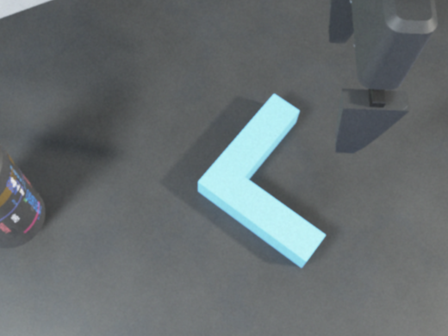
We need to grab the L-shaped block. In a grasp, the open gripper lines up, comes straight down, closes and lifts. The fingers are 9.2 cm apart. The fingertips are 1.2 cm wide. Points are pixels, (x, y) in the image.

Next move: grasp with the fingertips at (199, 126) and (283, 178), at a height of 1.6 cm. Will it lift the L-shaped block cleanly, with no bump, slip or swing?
Yes.
